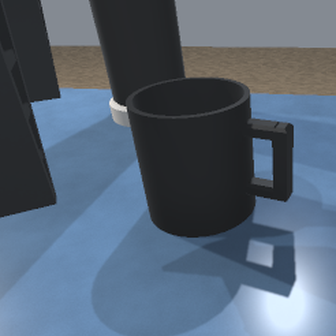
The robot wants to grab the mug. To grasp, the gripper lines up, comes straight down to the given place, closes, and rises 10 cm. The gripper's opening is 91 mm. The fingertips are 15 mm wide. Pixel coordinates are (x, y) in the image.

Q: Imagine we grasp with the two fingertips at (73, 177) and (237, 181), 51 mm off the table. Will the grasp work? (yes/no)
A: no
